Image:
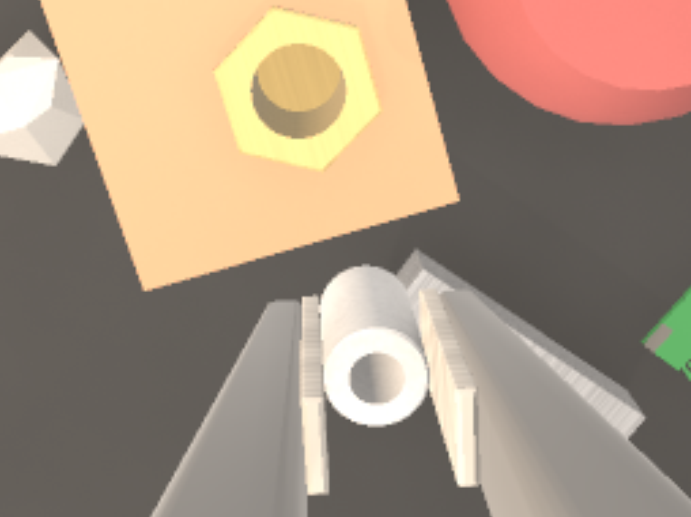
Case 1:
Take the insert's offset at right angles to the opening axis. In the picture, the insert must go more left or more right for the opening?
More left
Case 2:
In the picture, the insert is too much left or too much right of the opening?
Too much right
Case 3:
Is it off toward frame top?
No
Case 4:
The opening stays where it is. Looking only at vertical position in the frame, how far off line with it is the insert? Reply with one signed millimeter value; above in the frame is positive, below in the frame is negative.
-25 mm
